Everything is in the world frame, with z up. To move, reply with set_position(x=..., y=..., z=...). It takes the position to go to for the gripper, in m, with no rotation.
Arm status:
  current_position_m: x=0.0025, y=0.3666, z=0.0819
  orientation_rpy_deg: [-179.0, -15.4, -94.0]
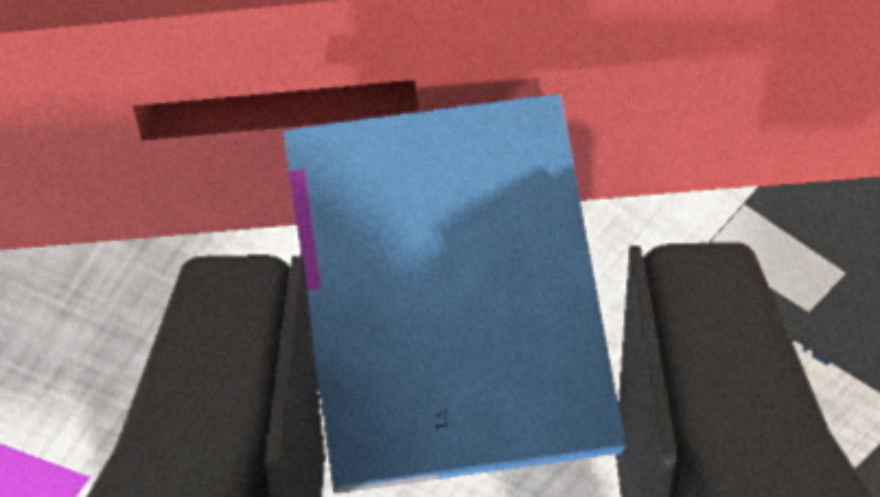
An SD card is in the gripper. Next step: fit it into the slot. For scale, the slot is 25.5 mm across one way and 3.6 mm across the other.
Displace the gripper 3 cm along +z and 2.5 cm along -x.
set_position(x=-0.0225, y=0.3666, z=0.1119)
